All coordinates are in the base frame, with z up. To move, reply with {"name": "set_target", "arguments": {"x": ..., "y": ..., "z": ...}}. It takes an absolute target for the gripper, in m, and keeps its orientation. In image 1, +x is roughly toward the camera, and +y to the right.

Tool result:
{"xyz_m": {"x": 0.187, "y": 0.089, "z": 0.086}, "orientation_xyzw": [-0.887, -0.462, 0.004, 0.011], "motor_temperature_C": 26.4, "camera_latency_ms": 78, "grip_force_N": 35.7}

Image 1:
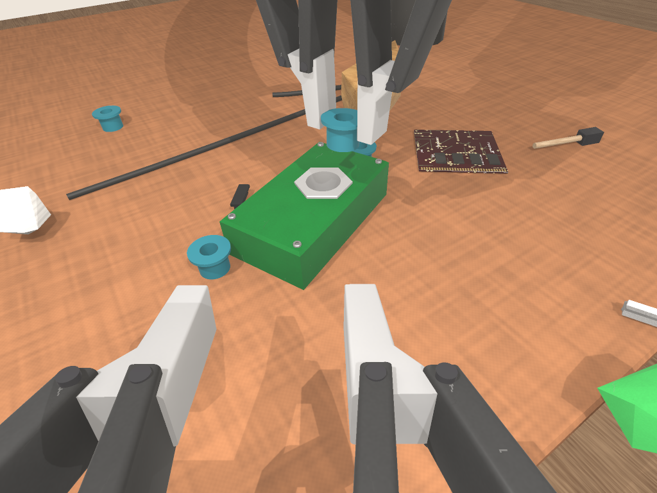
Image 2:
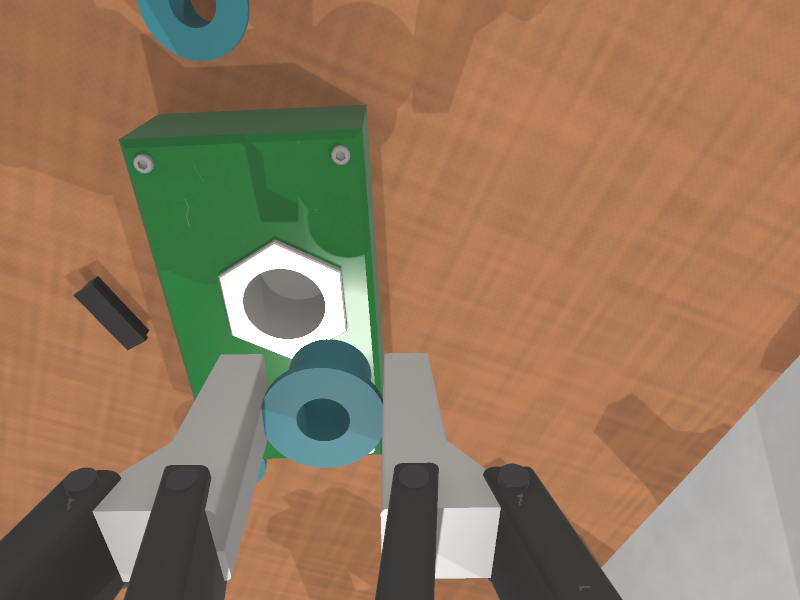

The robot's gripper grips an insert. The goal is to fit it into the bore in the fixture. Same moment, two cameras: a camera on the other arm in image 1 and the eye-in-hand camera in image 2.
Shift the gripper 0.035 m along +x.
{"name": "set_target", "arguments": {"x": 0.222, "y": 0.089, "z": 0.086}}
